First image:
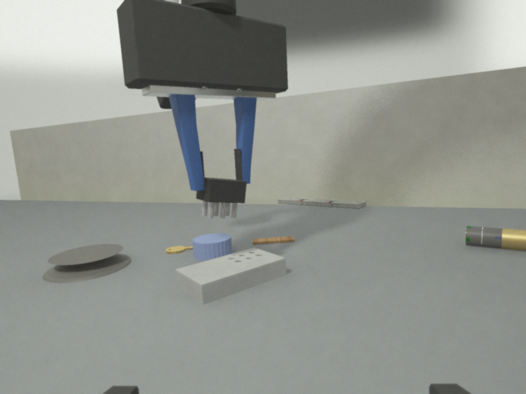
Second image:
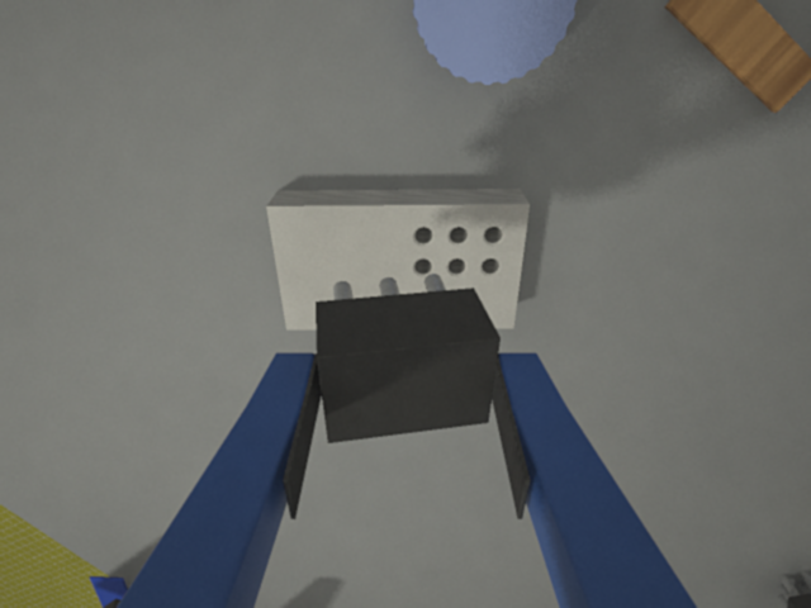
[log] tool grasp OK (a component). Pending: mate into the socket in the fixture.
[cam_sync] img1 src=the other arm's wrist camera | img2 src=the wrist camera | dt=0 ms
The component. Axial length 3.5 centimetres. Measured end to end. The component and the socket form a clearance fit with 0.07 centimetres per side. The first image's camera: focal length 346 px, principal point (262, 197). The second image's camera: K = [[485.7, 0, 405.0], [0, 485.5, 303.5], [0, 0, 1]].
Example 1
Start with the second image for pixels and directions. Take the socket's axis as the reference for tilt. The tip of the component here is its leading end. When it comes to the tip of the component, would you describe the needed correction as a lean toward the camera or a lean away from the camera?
Away
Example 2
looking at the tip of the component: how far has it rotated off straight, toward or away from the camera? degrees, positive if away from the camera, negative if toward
-4°
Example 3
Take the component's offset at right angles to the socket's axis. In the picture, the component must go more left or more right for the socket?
More right
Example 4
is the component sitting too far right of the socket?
no
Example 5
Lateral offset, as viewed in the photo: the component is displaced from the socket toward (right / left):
Left
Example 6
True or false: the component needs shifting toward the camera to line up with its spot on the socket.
False
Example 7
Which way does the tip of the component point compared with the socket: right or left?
Left
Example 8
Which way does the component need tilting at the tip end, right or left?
Right
